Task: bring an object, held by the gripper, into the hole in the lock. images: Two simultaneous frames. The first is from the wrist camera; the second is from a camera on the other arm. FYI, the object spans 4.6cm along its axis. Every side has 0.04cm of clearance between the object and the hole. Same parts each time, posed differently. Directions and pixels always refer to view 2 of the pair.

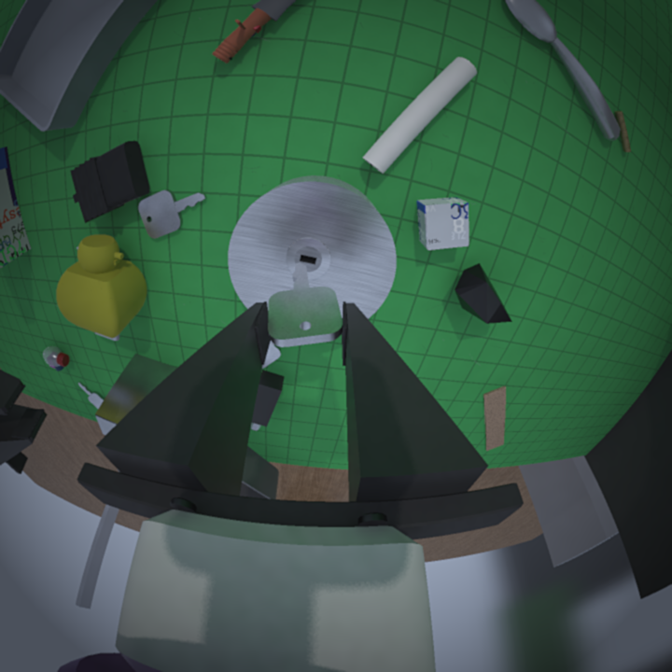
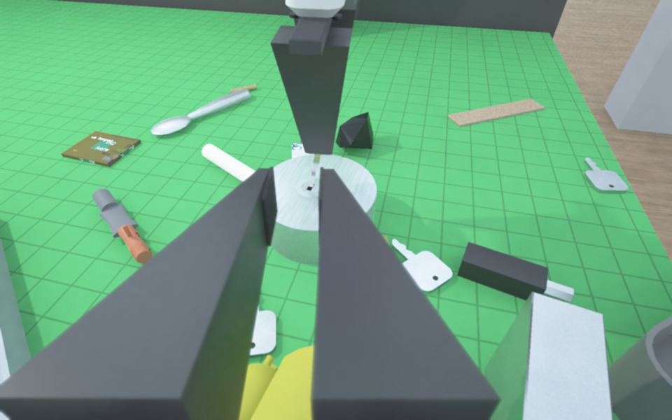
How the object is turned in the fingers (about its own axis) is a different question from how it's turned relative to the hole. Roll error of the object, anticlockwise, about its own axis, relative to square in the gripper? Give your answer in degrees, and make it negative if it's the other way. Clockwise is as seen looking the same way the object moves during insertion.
2

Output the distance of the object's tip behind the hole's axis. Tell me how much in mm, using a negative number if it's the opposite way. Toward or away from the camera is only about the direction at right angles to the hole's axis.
-4.3

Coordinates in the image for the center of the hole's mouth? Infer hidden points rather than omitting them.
(310, 187)

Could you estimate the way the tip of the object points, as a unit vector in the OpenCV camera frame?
[-0.20, 0.80, 0.57]

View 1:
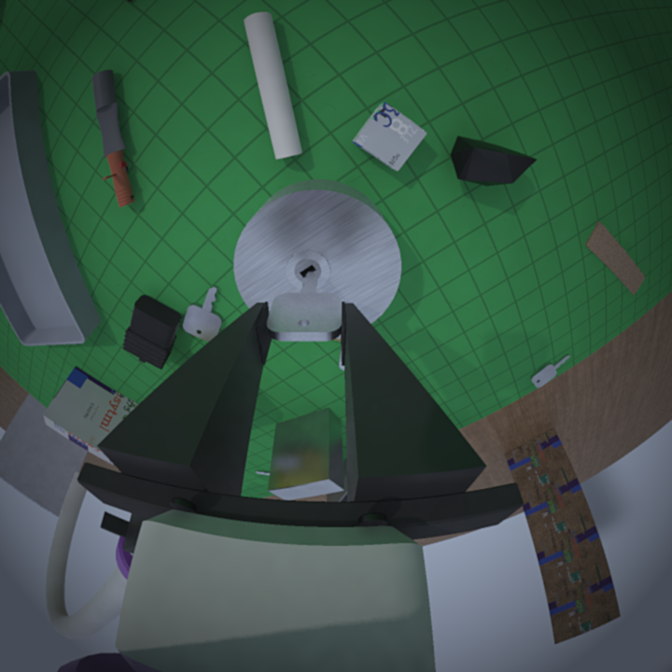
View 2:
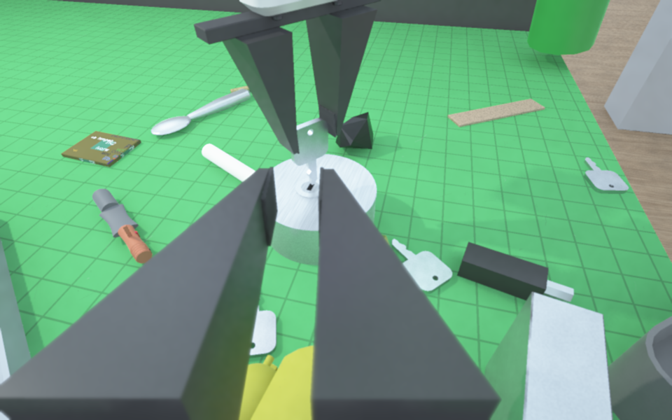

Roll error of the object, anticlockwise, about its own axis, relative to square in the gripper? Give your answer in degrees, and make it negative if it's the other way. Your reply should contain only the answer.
0

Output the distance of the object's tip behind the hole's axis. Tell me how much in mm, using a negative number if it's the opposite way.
0.3

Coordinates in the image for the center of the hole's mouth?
(310, 187)

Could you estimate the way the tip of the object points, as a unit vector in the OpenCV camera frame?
[0.01, 0.73, 0.68]
